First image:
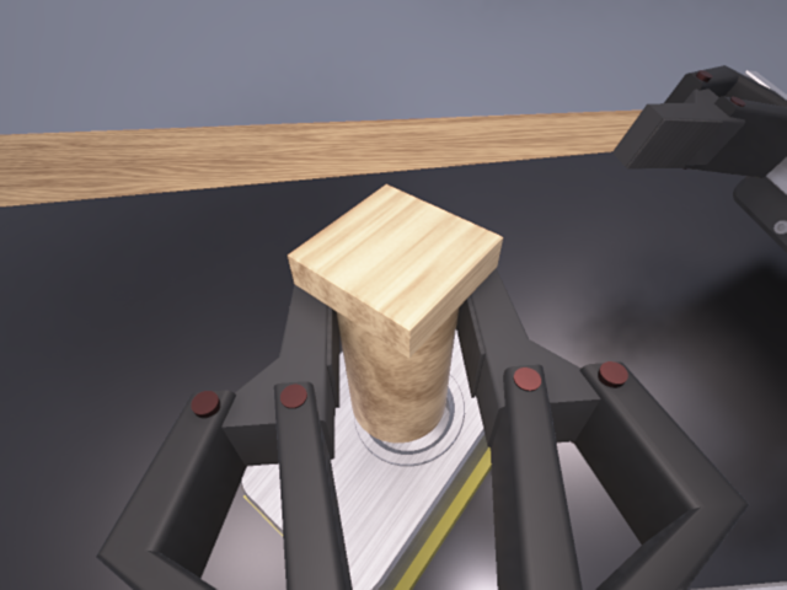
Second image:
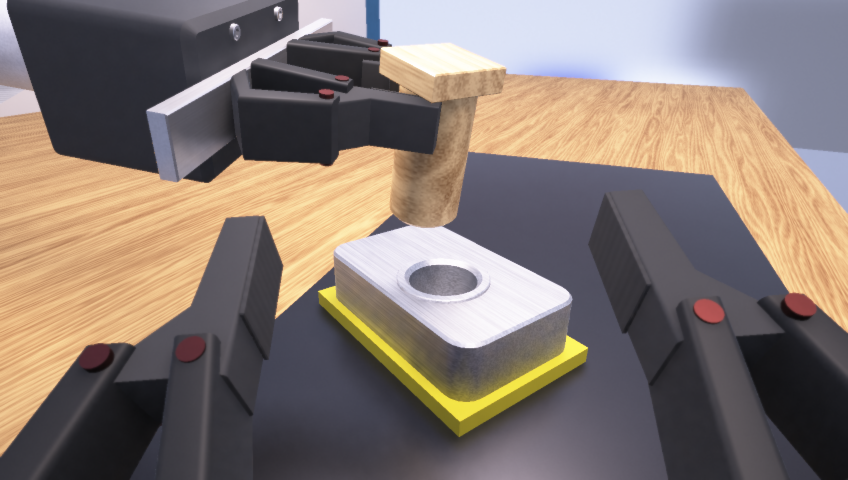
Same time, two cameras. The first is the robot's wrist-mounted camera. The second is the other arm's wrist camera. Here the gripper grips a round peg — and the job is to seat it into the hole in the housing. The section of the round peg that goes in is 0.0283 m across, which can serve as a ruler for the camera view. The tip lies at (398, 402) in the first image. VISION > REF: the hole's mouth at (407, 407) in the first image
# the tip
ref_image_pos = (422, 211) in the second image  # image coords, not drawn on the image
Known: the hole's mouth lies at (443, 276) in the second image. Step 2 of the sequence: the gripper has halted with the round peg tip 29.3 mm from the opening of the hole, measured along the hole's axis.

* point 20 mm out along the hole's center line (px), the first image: (399, 385)
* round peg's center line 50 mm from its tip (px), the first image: (396, 287)
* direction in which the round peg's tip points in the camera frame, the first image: [0.03, 0.67, 0.74]
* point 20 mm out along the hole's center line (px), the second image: (444, 233)
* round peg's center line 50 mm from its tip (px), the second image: (438, 93)
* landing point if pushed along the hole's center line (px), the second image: (422, 274)
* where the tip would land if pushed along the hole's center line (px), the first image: (411, 432)
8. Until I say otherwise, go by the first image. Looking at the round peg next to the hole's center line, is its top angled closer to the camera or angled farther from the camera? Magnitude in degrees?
farther, 5 deg
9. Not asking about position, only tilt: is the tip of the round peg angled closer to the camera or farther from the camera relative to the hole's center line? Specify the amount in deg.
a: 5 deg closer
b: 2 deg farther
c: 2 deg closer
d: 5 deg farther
a
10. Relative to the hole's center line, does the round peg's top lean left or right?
right
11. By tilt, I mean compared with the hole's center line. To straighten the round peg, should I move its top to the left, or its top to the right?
Top to the left
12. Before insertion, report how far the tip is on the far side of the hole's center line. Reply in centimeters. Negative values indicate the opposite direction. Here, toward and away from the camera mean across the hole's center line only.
-0.9
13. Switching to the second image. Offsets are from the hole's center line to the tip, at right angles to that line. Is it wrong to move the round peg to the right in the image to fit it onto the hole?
No
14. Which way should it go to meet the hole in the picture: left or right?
Right
